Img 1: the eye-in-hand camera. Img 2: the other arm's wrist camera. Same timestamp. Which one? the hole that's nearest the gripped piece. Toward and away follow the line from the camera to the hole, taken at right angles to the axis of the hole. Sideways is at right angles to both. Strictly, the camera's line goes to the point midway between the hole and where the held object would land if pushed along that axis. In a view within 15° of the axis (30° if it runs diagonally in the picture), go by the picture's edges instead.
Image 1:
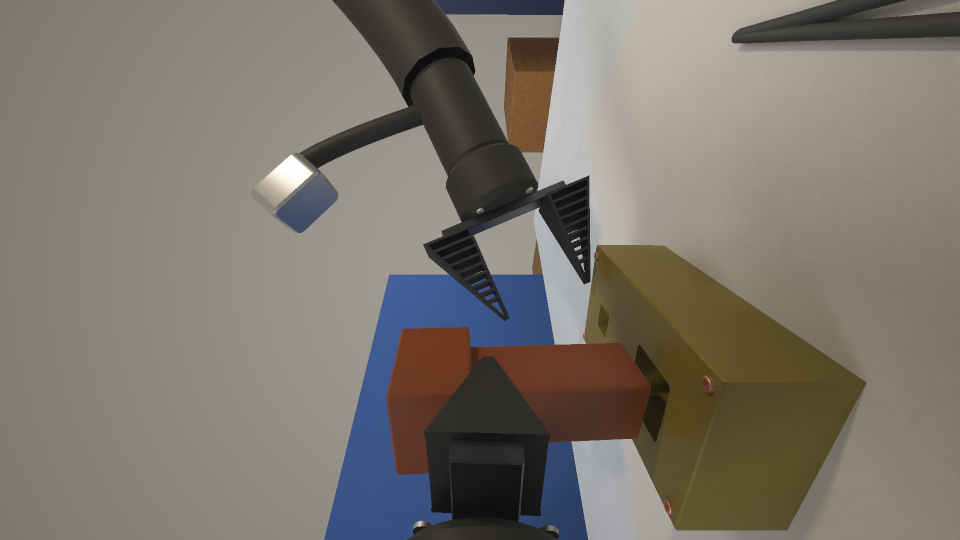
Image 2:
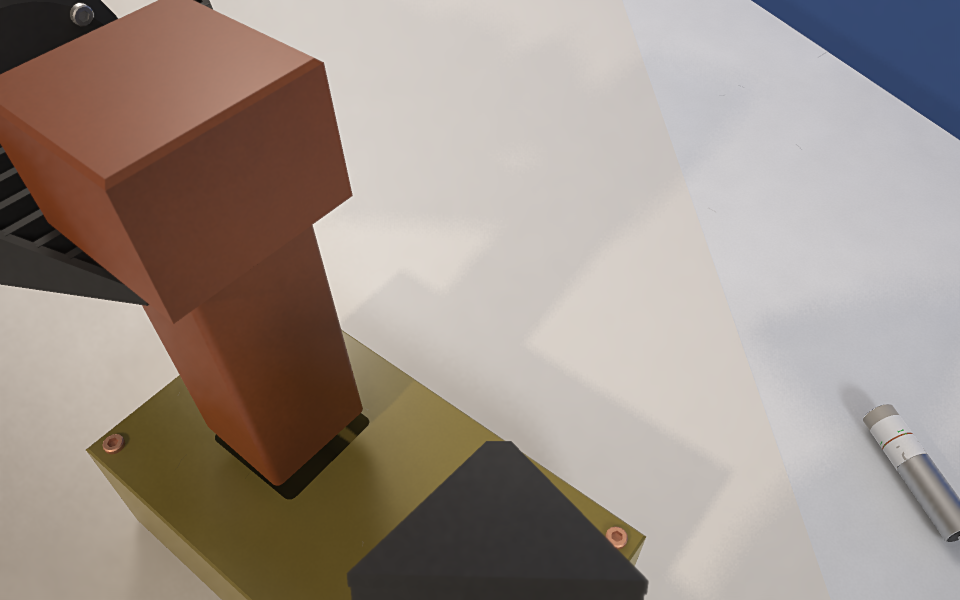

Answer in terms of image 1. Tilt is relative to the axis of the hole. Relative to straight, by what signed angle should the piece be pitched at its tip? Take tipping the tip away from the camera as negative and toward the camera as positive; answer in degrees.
+3°

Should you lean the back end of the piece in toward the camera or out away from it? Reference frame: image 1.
away

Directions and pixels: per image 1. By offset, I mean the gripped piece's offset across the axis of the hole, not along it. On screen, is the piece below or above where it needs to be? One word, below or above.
above

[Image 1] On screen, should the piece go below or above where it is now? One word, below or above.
below

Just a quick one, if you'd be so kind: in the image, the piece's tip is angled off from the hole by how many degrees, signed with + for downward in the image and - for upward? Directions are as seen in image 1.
-2°

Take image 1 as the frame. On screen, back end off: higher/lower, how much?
Lower, 2°

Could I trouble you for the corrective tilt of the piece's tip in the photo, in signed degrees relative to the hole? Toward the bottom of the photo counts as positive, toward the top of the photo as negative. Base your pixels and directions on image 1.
+2°

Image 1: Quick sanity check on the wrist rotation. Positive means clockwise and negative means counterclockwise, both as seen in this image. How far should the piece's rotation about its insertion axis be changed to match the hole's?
-2°

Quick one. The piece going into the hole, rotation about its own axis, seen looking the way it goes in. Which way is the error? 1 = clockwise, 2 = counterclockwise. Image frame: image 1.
1

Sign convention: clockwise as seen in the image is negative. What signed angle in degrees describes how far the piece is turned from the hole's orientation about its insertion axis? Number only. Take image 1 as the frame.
-2
